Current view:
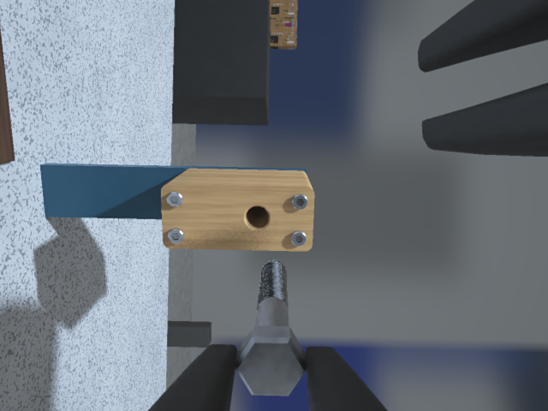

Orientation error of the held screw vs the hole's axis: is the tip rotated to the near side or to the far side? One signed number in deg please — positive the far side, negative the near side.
+1
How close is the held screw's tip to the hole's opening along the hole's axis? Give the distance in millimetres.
Hard to tell when looking along the axis: roughly 24 to 42 mm. A side view would help.
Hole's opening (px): [257, 217]
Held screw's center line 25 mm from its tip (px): [272, 304]
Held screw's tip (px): [273, 271]
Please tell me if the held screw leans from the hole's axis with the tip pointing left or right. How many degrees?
0 degrees
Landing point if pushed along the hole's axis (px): [274, 239]
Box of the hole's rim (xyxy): [245, 206, 268, 229]
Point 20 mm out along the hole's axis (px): [254, 232]
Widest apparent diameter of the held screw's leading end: 24 px
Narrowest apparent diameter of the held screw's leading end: 23 px
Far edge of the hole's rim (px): [256, 229]
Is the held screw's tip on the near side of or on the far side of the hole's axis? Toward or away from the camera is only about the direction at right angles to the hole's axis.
Far side
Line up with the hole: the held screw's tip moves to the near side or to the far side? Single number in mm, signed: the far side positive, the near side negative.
-8
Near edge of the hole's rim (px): [258, 206]
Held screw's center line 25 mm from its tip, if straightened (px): [273, 307]
